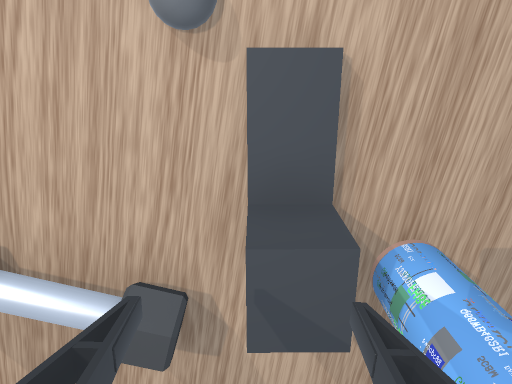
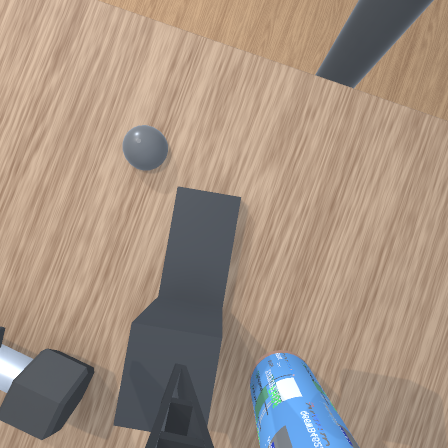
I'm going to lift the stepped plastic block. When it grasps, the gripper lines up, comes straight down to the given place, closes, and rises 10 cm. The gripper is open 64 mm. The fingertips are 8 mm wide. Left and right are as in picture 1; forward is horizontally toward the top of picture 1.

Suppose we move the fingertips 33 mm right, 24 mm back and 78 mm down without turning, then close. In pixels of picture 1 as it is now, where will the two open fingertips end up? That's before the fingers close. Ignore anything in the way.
[251, 255] and [369, 258]

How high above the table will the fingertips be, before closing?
47 mm

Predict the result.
A finger hits the stepped plastic block on the way in.

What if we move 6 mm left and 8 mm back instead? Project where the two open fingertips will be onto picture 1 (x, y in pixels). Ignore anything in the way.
[126, 328] and [330, 334]

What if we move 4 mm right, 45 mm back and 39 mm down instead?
[186, 337] and [327, 341]

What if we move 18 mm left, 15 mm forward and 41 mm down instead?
[125, 212] and [283, 217]

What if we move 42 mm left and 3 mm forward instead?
[1, 299] and [213, 304]
